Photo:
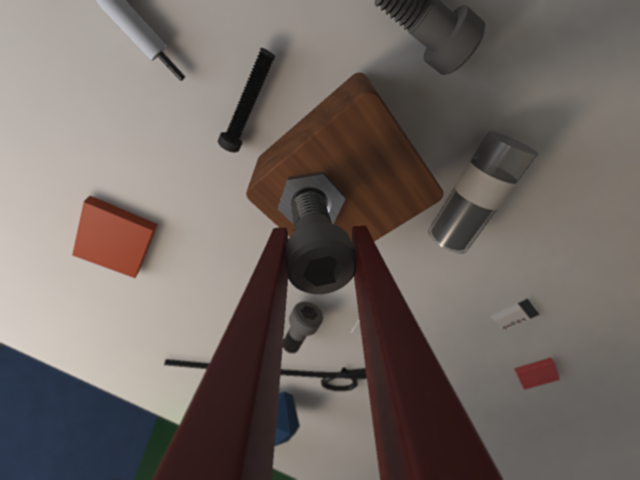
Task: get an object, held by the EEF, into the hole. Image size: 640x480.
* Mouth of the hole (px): (311, 204)
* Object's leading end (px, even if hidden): (308, 206)
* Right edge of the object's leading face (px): (324, 205)
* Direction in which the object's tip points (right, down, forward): [-0.14, -0.58, 0.80]
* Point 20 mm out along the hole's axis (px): (310, 227)
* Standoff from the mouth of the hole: 10 mm
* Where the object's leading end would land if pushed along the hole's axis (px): (309, 195)

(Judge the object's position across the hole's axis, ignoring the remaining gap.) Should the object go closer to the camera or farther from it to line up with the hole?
Farther

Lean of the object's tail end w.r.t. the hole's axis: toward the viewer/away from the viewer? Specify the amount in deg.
1 degree toward

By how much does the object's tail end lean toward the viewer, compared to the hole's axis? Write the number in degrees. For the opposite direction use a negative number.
+1

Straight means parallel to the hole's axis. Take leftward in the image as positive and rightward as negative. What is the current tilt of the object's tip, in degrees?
7°
